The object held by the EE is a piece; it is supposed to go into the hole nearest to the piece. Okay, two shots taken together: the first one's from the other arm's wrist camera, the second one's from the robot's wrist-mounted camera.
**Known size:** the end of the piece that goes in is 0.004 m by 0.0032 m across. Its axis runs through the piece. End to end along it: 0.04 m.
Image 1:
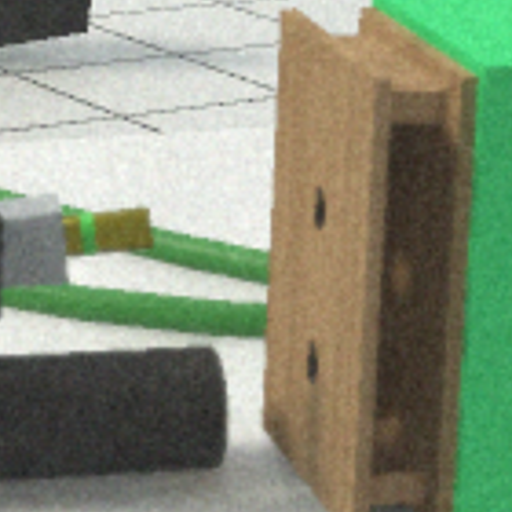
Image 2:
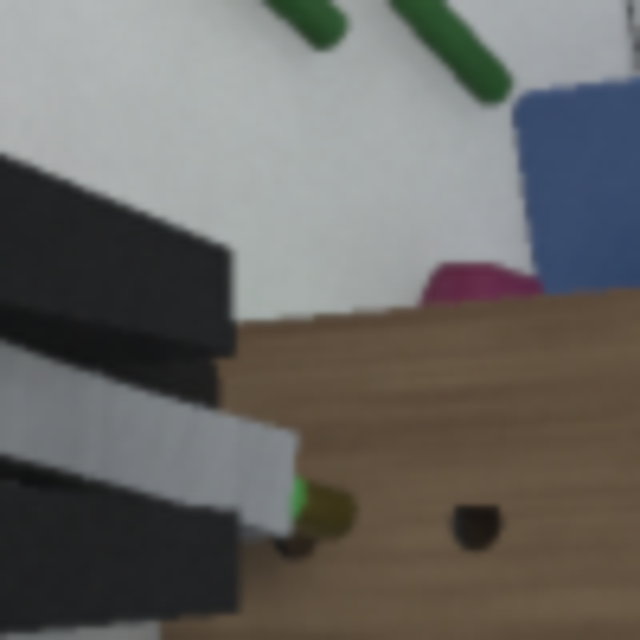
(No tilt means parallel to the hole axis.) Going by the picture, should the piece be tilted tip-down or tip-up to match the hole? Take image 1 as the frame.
tip-down

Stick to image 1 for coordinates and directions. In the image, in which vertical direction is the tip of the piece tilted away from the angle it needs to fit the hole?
Up

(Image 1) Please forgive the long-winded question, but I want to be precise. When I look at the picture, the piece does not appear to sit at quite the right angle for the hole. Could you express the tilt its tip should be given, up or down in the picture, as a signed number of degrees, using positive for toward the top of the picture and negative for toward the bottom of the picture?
-5°

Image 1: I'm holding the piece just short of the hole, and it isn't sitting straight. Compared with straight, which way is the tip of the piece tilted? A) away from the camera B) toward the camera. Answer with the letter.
B

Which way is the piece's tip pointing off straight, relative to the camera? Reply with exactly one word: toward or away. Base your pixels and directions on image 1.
toward

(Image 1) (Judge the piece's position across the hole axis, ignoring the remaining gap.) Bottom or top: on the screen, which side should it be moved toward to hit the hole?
top

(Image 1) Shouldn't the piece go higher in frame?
Yes

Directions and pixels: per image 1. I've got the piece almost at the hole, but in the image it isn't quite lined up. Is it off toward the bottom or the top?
bottom
